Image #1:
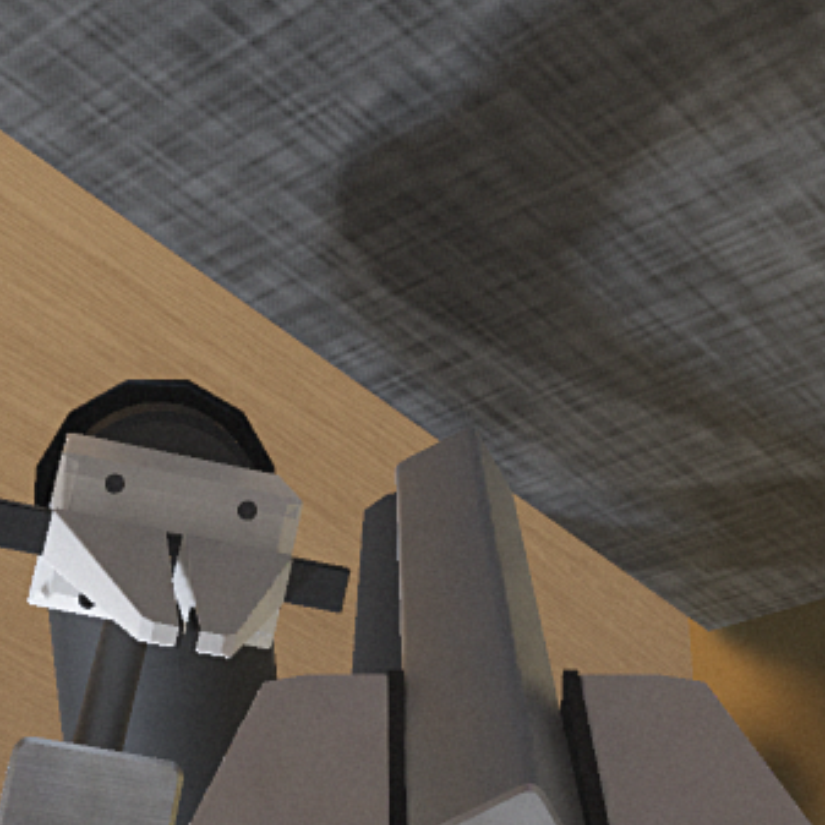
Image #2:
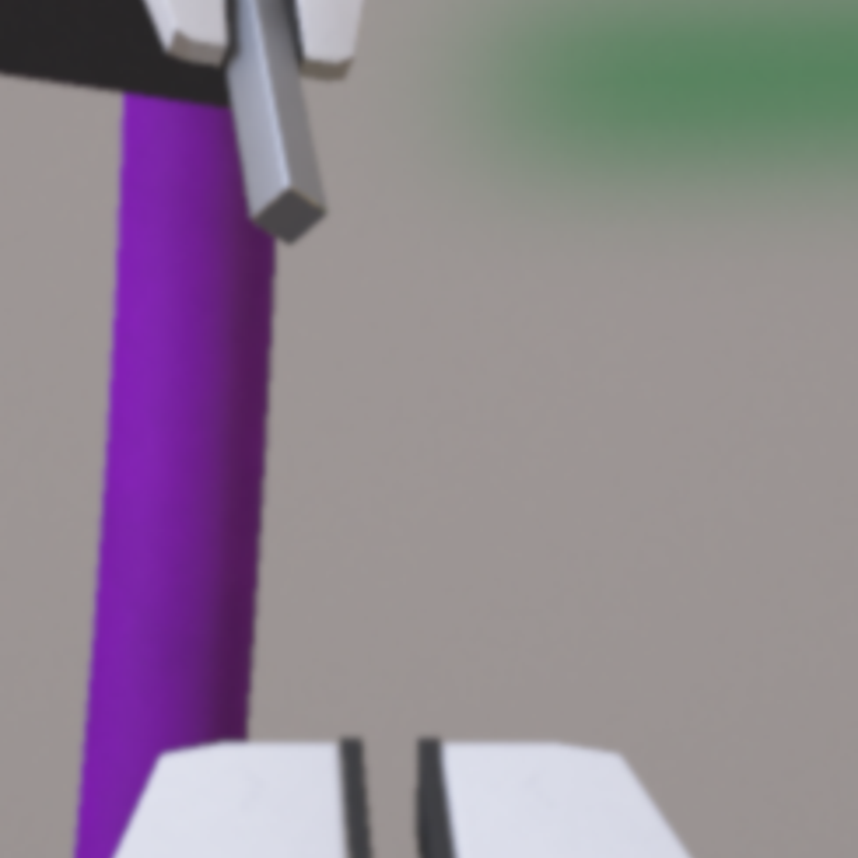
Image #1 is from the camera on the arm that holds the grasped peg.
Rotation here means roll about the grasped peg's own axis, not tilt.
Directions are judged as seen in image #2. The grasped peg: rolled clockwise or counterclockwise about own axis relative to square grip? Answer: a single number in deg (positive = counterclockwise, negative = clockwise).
-29
